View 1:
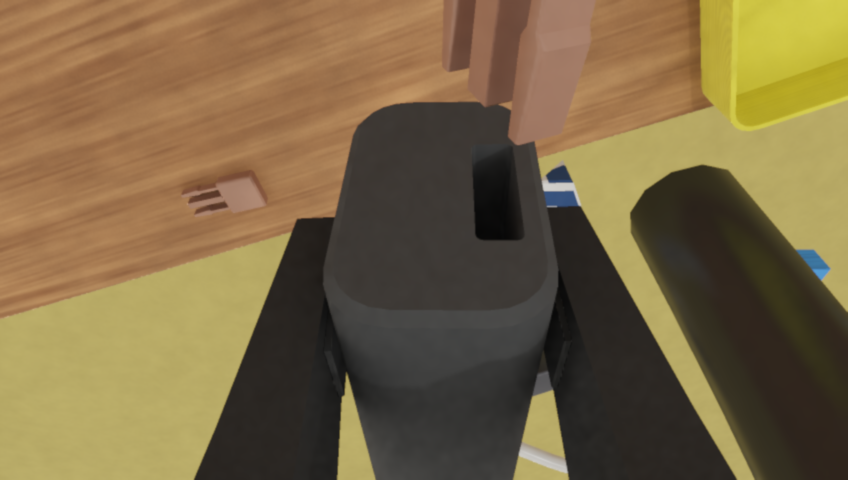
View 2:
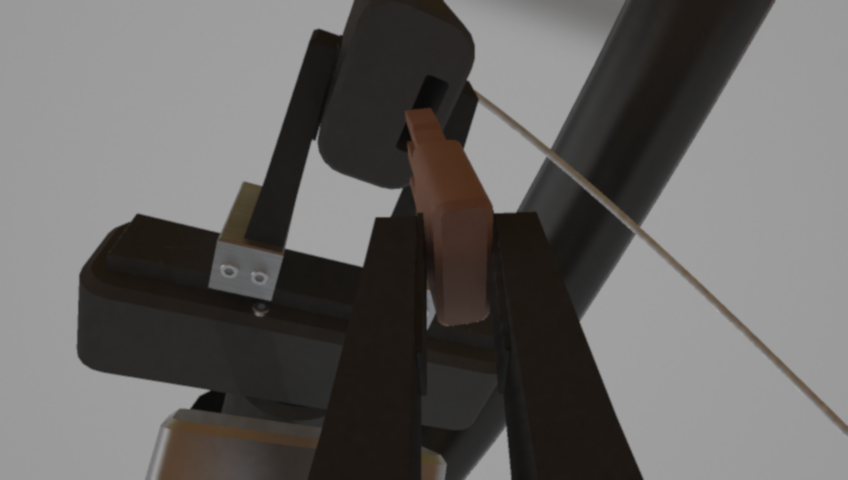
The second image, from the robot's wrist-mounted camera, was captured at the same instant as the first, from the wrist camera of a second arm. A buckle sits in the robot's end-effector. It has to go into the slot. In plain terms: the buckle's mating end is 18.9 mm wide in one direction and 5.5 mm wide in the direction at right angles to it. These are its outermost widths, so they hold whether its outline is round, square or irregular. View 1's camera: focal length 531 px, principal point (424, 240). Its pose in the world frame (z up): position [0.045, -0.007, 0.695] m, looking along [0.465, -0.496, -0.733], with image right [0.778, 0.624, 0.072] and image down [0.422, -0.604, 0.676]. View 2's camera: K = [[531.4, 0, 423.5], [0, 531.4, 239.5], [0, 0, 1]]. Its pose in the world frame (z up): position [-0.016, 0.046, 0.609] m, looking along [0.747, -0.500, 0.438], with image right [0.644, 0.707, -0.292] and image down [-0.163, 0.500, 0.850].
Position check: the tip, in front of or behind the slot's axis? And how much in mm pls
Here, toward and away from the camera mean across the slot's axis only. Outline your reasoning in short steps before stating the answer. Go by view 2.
View 2: tip at (420, 147), slot at (421, 116)
View 1: tip at (497, 96), slot at (495, 187)
Let g be the gap along the axis, d the offset away from view 2's camera, and s the offset to the right in view 2
s ≈ -2.0 mm
In view 2 it looks 6.1 mm out along the axis: 0.34 g + 0.94 d + 0.02 s = 6.1
In view 1 it looks 9.9 mm out along the axis: 0.76 g - 0.47 d + 0.44 s = 9.9
Solving: g = 14.9 mm, d = 1.1 mm
Answer: behind, 1.1 mm

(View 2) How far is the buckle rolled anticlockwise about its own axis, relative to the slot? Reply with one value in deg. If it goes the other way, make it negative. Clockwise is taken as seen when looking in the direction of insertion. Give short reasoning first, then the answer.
Across its tip, its midline runs from (407, 148) to (433, 146)
Matched to the slot, that would run from (408, 143) to (431, 151)
So it's rolled about 27° anticlockwise
Answer: +27

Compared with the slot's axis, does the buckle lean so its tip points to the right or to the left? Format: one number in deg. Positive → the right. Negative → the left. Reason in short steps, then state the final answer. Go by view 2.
Tip at (420, 147)
30 mm back along its center line: (446, 220)
If it were straight, that would be at (436, 216)
The difference has a component of 8.7 px to the right
At about 6.0 px/mm, that's 8.7 / 6.0 = 1.4 mm
Its tail end leans asin(1.4 / 30) = 3° that way, so its tip points to the left
Answer: -3
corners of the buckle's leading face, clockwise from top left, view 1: (440, 65), (481, 56), (563, 133), (516, 145)
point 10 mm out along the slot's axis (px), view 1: (501, 122)
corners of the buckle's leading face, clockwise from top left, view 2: (404, 110), (431, 107), (434, 181), (410, 184)
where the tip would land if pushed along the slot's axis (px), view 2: (414, 123)
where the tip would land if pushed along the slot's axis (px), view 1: (489, 198)
